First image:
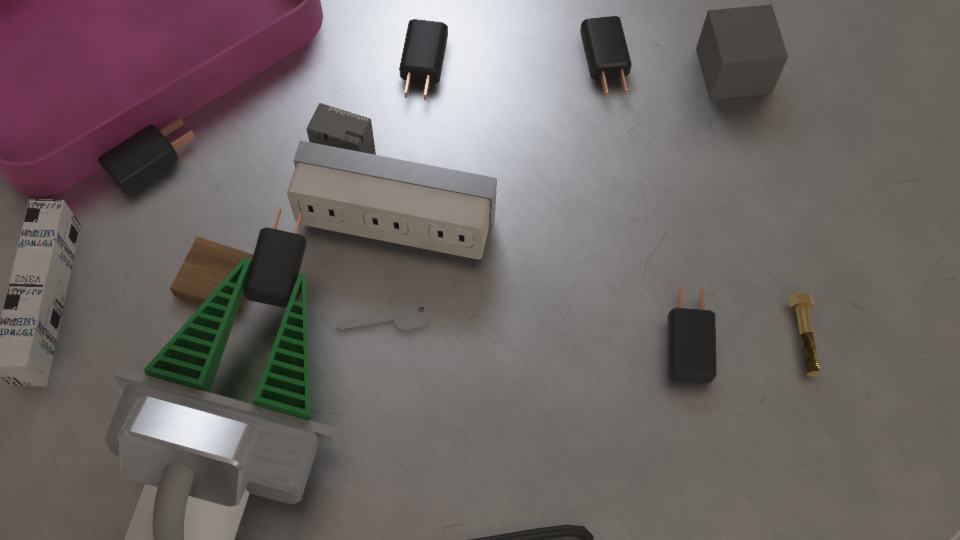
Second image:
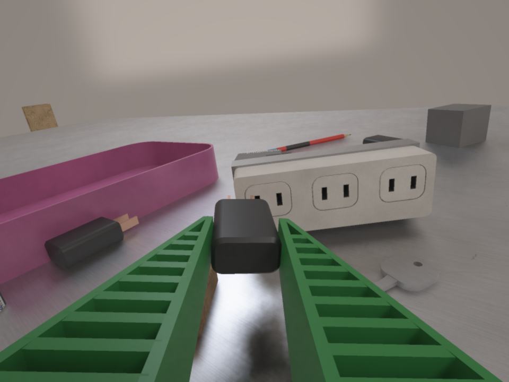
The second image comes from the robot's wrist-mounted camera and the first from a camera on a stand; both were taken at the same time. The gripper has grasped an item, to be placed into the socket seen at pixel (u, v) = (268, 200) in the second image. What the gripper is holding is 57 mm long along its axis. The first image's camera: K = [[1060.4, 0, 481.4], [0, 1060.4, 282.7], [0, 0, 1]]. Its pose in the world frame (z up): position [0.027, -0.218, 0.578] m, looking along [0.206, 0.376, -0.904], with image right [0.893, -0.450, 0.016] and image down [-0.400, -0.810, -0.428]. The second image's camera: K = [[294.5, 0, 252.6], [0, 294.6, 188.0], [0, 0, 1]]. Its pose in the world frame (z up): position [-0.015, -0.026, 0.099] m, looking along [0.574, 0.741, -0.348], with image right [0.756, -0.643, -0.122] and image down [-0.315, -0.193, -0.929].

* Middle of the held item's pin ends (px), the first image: (290, 211)
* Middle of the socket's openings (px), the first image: (321, 210)
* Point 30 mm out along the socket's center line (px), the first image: (307, 255)
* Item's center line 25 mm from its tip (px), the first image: (280, 249)
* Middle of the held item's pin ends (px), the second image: (240, 200)
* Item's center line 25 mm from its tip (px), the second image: (242, 220)
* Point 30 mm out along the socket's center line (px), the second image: (273, 224)
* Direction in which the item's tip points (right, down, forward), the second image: [-0.08, -0.34, 0.94]
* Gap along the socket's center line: 6.9 mm
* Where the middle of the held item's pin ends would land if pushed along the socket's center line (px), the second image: (240, 195)
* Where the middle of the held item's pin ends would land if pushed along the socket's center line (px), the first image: (293, 201)

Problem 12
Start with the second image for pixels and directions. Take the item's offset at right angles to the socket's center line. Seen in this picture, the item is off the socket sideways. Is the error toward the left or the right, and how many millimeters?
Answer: Toward the left, 16.0 mm

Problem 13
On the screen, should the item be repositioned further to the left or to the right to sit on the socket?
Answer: It should be repositioned further to the right.

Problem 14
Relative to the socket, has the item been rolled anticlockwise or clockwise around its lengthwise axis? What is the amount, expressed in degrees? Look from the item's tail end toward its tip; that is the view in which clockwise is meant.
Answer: 9 degrees clockwise

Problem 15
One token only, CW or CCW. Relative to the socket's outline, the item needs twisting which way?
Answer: CCW

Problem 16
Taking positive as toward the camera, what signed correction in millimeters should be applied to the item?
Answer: -4.7 mm

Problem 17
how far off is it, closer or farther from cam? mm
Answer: closer, 4.7 mm

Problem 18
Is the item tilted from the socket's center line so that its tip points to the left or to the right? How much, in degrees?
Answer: 3 degrees left

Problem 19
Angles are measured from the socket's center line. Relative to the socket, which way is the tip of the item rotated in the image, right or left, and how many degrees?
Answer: Left, 3 degrees

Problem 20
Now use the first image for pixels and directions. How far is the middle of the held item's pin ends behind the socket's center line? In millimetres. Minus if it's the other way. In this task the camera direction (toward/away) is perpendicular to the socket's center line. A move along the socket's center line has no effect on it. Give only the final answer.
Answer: -0.7
